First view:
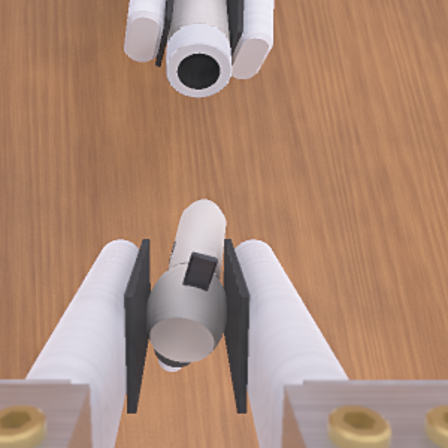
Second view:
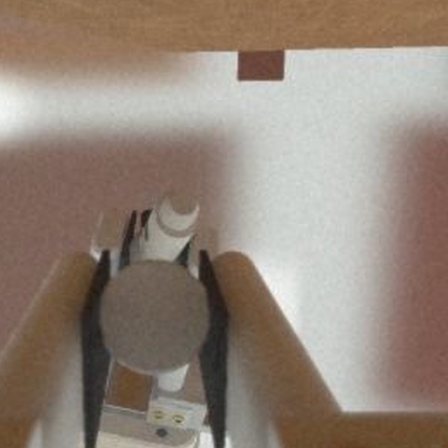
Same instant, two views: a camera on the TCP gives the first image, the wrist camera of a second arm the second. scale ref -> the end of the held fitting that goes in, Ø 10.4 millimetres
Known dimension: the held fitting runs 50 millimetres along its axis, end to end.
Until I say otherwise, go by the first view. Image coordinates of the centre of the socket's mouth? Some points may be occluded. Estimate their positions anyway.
(198, 72)
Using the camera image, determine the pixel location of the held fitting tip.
(204, 210)
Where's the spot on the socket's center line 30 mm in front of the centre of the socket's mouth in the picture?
(200, 149)
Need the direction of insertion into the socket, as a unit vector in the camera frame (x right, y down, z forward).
[0.00, -0.79, 0.62]
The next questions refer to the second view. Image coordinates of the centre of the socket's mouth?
(154, 309)
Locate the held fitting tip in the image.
(183, 202)
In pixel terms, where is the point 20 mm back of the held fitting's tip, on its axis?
(168, 229)
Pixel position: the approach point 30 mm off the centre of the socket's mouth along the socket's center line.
(154, 306)
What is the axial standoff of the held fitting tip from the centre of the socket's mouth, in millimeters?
24.8
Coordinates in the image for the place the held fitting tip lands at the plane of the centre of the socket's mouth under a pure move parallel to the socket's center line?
(188, 187)
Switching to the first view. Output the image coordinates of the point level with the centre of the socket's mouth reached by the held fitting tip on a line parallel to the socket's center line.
(203, 149)
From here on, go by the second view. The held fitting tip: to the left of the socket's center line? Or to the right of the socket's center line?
right
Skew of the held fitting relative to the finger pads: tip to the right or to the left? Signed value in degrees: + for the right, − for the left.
+7.3
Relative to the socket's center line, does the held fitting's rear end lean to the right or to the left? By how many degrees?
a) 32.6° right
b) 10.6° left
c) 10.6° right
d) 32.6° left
b
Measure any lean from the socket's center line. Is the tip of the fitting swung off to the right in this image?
Yes.
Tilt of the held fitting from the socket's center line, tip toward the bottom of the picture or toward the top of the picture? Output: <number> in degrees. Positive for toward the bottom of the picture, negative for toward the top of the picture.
-15.3
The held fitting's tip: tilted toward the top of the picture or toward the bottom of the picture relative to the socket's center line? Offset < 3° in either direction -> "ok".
up
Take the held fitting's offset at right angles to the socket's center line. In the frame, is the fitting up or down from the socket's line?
It's up from the line in the frame.
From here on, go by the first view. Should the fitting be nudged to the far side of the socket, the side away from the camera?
No
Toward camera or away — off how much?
29.9 mm away from the camera.
